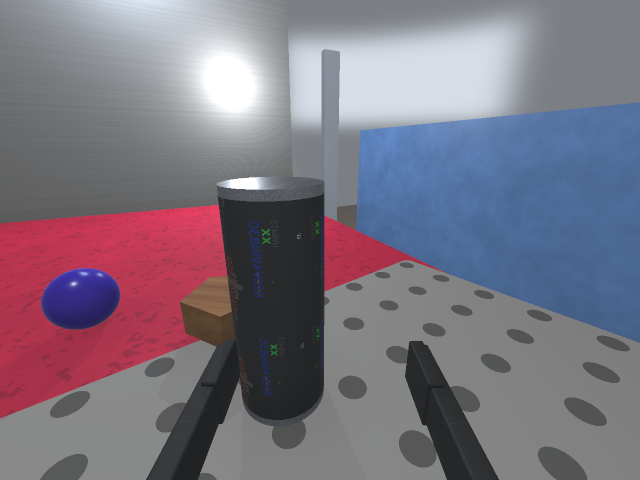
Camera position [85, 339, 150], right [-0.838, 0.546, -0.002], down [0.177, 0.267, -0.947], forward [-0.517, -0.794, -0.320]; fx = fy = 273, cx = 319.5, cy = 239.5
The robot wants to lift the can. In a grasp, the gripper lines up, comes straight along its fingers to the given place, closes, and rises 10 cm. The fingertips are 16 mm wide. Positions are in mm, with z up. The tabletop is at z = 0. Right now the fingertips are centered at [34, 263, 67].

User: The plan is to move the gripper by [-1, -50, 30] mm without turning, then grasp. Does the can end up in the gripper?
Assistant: Yes

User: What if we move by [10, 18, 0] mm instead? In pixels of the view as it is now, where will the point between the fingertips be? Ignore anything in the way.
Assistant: [326, 402]

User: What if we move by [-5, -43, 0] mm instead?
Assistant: [286, 307]

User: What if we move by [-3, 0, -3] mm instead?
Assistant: [327, 361]

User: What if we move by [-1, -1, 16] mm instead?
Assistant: [323, 322]
